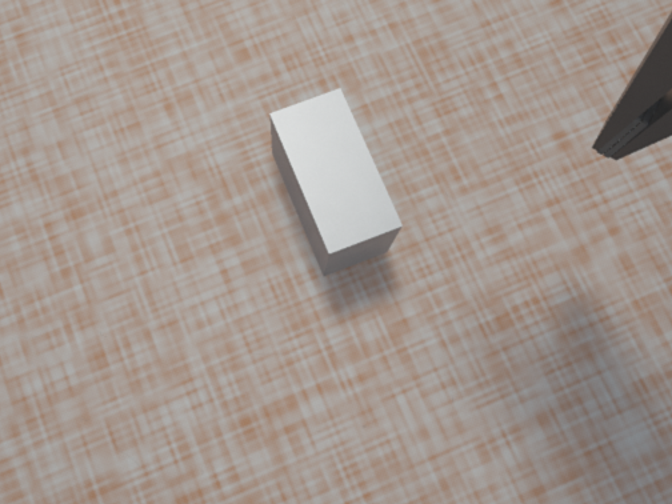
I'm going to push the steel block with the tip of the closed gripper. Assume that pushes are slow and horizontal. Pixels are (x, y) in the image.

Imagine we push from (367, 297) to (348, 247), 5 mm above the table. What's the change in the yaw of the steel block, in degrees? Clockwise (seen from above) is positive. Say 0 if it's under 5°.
0
